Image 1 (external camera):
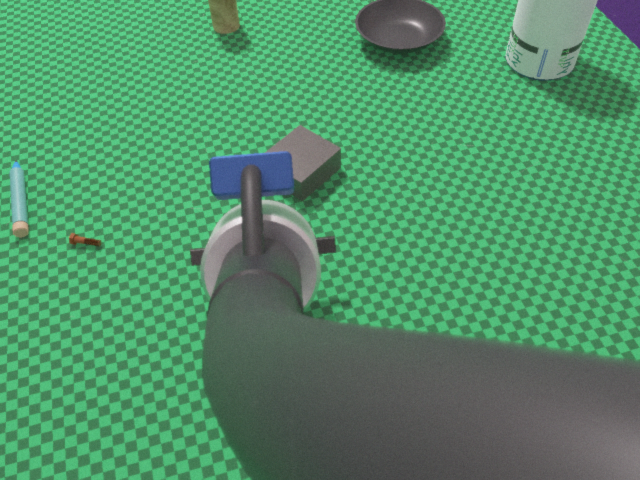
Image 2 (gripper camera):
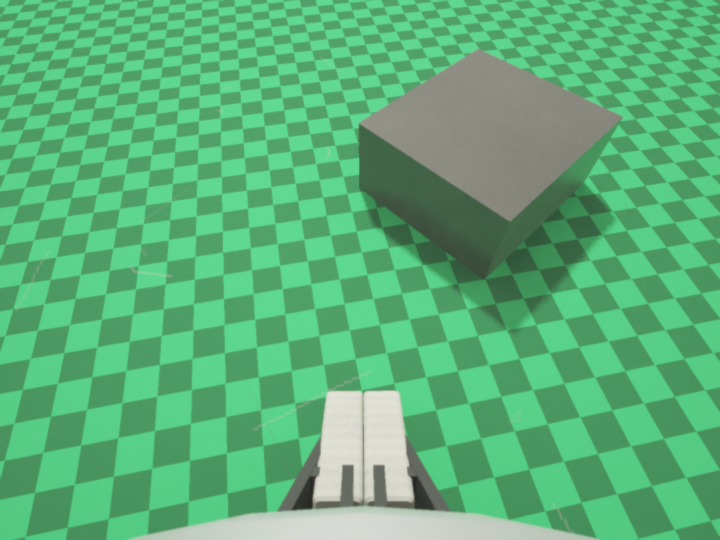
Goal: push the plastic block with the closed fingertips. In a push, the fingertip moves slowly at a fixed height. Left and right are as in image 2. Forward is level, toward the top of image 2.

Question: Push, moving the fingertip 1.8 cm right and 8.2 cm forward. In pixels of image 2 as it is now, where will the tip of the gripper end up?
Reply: (414, 158)

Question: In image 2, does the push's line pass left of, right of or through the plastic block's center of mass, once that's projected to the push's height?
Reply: Left of it

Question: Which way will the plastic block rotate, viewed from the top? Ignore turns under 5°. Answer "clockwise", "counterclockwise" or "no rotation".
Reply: clockwise

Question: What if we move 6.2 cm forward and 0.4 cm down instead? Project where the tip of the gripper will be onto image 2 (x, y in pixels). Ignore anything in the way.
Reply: (362, 211)

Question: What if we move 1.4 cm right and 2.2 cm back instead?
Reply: (436, 517)
